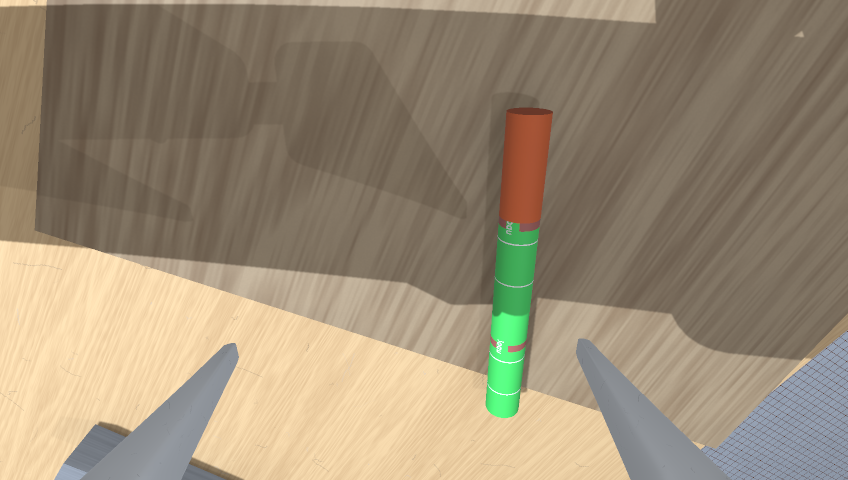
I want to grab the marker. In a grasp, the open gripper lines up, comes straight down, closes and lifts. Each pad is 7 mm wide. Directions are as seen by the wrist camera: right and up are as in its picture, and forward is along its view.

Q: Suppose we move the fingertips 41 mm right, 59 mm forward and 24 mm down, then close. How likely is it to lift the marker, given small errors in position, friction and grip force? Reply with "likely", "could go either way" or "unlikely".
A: unlikely

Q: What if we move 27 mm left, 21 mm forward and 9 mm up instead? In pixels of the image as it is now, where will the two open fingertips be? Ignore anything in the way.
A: (184, 308) and (477, 304)

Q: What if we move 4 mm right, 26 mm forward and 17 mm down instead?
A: (278, 380) and (562, 376)

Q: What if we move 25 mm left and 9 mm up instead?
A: (152, 320) and (493, 315)

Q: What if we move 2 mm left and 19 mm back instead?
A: (196, 369) and (593, 364)

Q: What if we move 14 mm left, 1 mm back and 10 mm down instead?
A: (189, 385) and (531, 380)

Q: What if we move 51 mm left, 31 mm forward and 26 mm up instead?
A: (134, 259) and (410, 256)

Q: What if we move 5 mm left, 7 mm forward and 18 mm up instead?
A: (229, 287) and (552, 283)
